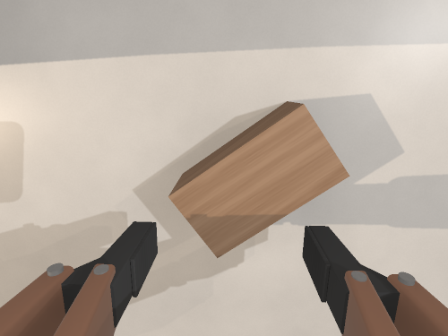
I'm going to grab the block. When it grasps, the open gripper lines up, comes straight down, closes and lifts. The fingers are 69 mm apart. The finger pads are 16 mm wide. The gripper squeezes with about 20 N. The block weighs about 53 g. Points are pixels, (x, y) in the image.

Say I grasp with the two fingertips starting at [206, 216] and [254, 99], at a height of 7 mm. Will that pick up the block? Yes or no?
No
